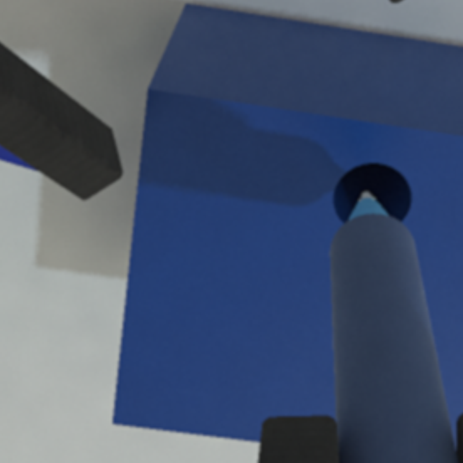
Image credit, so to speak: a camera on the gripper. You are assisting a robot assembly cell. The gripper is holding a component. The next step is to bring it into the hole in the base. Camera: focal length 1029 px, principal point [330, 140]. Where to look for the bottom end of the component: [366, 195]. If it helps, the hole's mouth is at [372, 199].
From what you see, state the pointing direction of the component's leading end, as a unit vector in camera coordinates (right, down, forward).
[-0.02, -0.38, 0.93]

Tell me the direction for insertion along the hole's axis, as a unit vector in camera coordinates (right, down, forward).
[-0.02, -0.38, 0.93]

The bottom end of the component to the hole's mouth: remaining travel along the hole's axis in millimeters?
4 mm

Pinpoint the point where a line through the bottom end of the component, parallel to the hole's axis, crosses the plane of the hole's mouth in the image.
[364, 183]
